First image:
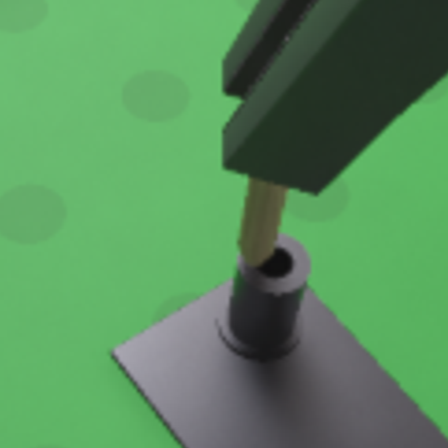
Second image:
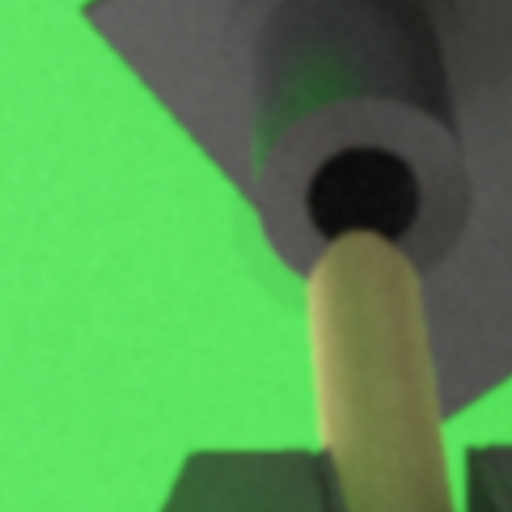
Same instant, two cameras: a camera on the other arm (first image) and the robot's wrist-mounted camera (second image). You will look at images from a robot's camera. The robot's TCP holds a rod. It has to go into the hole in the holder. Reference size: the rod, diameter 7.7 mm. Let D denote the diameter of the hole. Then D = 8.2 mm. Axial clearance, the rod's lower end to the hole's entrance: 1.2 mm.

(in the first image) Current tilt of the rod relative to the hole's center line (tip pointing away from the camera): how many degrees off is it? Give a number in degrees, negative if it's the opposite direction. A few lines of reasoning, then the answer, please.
Tip at x=253, y=256
20 mm back along its center line: x=265, y=197
If it were straight, that would be at x=266, y=197
The difference has a component of 0.1 px farther from the camera
At about 4.22 px/mm, that's 0.1 / 4.22 = 0.0 mm
Its rear end leans asin(0.0 / 20) = 0° that way
Final answer: 0
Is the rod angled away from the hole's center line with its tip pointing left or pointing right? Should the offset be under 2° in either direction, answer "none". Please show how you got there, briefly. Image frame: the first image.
Tip at x=253, y=256
20 mm back along its center line: x=265, y=197
If it were straight, that would be at x=266, y=197
The difference has a component of 0.3 px left
At about 5.32 px/mm, that's 0.3 / 5.32 = 0.1 mm
Its rear end leans asin(0.1 / 20) = 0° that way
Final answer: none
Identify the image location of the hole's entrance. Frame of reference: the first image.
x=274, y=262
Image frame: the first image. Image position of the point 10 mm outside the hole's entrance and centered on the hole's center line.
x=281, y=234
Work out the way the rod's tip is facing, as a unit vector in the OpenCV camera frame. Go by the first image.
[-0.01, 0.54, 0.84]
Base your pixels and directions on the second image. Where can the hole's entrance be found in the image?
x=363, y=198
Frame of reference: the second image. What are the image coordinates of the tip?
x=359, y=262
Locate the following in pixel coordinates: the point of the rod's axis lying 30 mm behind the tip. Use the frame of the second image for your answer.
x=387, y=479
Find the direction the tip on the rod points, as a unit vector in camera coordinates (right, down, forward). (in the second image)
[0.01, -0.52, 0.85]
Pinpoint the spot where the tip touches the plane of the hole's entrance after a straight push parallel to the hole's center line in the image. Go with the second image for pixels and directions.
x=358, y=254
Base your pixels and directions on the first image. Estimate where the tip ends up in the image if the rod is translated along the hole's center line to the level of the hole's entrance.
x=253, y=259
